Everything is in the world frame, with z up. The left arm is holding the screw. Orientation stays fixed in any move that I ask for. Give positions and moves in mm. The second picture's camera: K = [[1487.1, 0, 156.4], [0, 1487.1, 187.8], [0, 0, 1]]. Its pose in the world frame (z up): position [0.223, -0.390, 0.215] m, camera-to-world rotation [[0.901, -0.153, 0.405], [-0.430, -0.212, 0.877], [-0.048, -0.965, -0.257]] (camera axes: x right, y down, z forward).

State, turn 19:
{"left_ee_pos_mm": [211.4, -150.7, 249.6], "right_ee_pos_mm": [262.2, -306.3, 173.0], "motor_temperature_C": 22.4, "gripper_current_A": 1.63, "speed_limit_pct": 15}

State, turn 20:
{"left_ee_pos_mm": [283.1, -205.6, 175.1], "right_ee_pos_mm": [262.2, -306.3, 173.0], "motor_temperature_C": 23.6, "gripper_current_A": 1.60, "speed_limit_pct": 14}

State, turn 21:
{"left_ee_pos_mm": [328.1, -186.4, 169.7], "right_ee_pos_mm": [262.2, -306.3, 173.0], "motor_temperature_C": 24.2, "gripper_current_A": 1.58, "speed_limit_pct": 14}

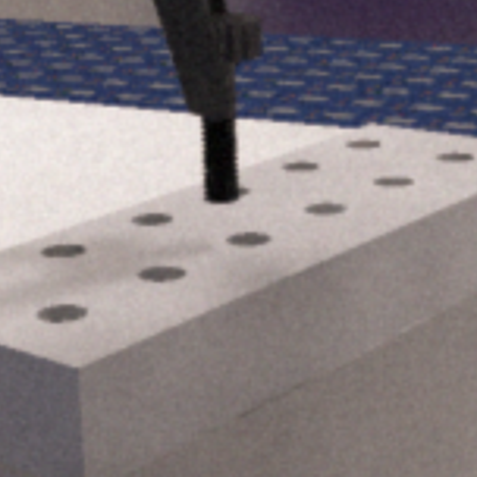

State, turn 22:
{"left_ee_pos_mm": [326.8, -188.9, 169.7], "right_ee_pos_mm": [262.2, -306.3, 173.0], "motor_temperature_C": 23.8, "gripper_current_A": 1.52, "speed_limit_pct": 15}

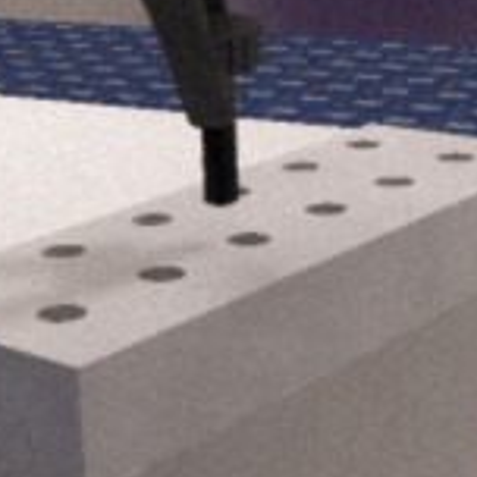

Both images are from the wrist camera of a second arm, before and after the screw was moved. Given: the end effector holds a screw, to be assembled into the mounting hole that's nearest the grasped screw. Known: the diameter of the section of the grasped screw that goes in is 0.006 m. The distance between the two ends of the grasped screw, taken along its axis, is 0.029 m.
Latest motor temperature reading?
23.8 C

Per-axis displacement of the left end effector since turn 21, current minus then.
[-1.3, -2.5, 0.0]

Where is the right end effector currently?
[262.2, -306.3, 173.0]
